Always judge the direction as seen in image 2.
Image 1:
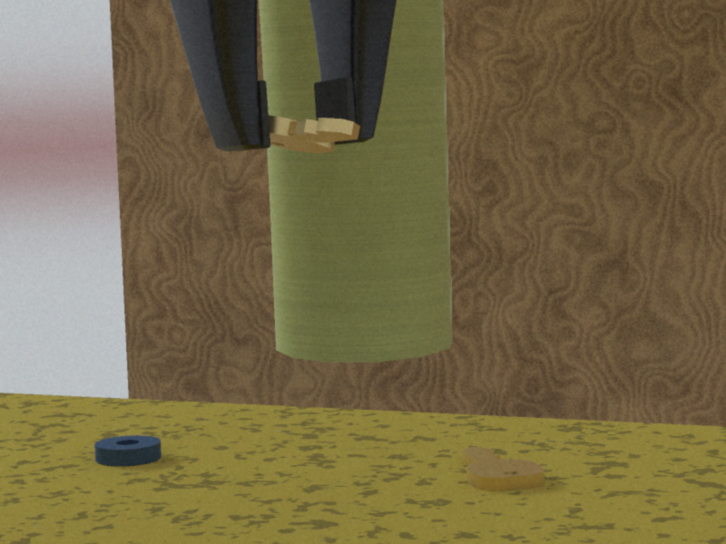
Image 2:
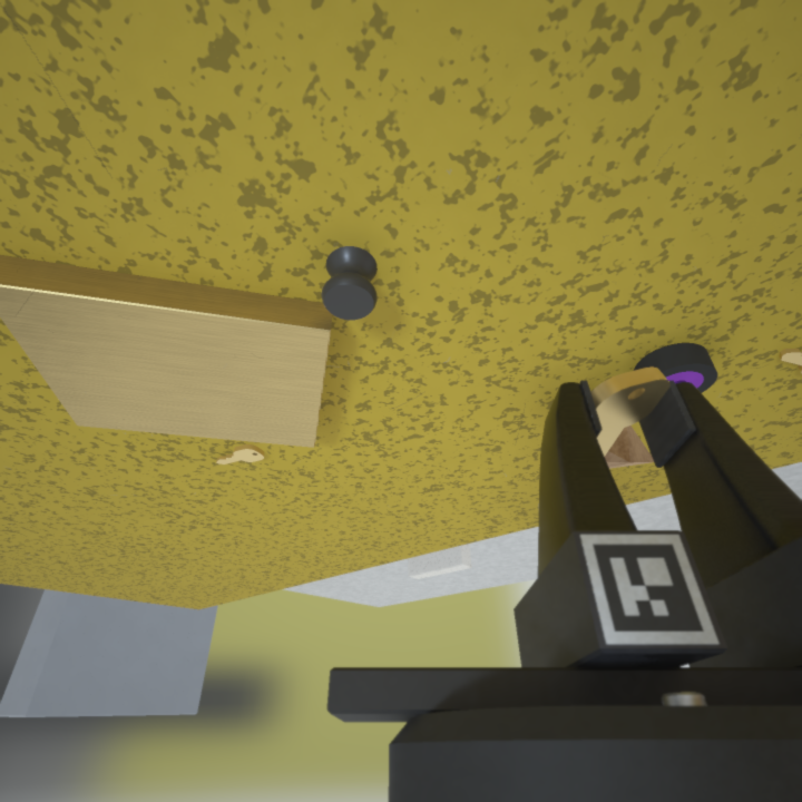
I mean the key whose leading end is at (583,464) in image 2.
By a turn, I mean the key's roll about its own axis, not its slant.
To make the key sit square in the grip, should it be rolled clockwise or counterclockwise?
Clockwise
